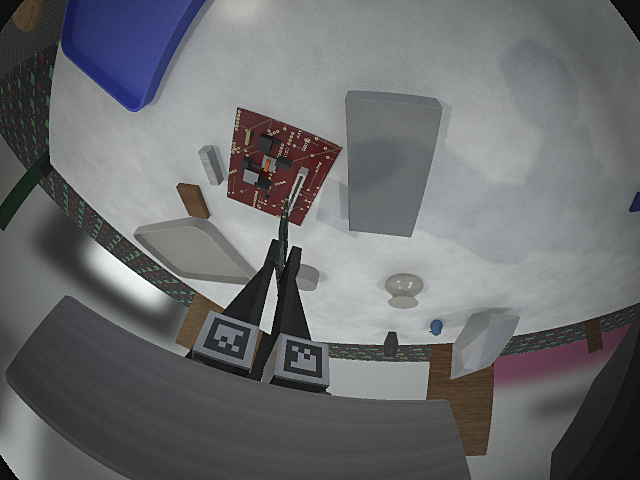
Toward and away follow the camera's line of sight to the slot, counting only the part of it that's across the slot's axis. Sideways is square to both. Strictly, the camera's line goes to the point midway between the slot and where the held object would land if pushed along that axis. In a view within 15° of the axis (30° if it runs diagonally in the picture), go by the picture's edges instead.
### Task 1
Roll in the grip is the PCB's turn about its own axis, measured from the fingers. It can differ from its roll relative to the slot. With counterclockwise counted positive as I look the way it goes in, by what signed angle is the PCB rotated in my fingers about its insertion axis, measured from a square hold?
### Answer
12°
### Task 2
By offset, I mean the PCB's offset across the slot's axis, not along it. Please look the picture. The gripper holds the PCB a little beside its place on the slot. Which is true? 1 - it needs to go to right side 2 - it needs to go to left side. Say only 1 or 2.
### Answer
2
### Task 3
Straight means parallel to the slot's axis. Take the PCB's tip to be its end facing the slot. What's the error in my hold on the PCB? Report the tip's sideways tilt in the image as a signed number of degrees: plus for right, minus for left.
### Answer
-11°
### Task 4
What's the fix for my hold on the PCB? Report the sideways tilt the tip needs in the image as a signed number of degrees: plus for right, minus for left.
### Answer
11°
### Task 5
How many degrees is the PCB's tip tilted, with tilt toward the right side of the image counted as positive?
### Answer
-11°
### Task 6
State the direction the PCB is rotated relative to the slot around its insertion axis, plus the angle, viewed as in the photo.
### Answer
counterclockwise, 13°
